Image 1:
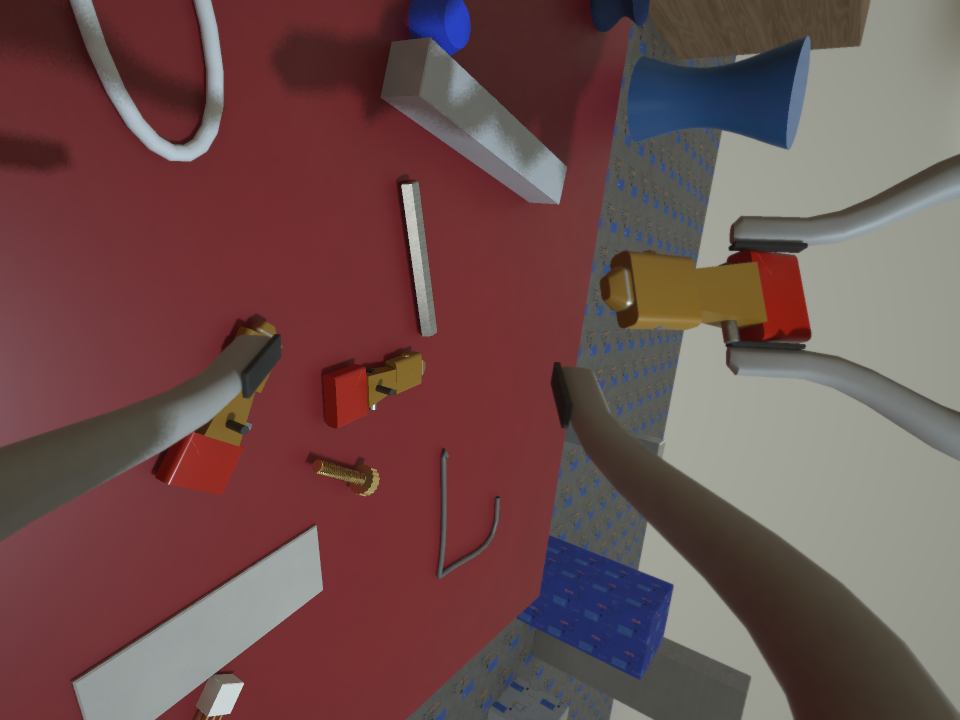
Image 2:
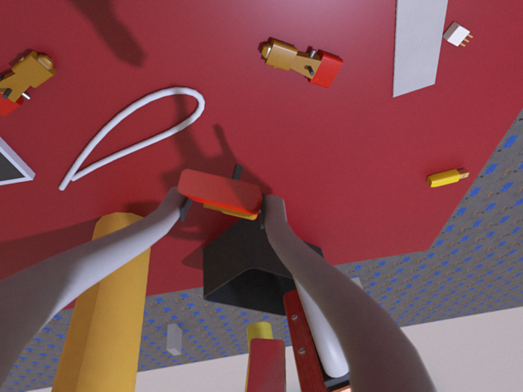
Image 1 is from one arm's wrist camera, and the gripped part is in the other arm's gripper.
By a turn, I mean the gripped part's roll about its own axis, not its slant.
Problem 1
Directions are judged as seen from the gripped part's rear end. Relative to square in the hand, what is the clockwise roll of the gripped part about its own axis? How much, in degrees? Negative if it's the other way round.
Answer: 8
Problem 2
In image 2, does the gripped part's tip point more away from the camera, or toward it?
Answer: Away
